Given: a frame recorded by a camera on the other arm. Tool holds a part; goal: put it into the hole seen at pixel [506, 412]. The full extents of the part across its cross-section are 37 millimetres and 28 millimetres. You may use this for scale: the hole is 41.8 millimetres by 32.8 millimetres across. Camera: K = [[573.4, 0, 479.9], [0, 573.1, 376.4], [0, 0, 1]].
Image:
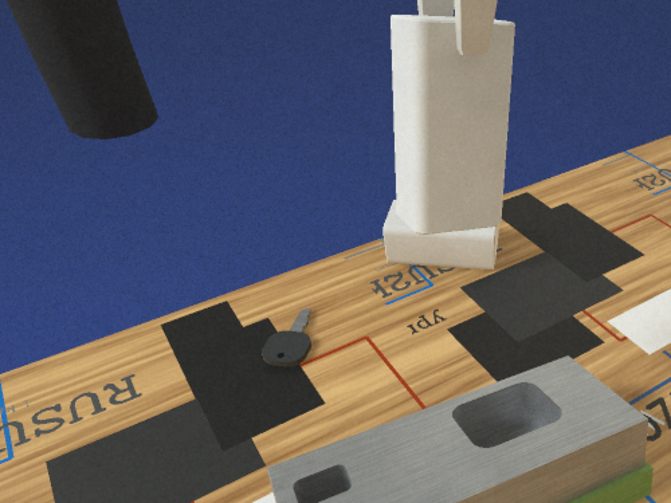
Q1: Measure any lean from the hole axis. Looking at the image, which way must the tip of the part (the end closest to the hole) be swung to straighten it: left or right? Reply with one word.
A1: right
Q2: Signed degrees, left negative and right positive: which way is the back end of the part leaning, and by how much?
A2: +9°
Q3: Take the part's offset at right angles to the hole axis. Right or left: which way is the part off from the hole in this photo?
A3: It's off to the left.
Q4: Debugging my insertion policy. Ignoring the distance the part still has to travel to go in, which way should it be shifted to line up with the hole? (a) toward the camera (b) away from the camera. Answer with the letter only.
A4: a
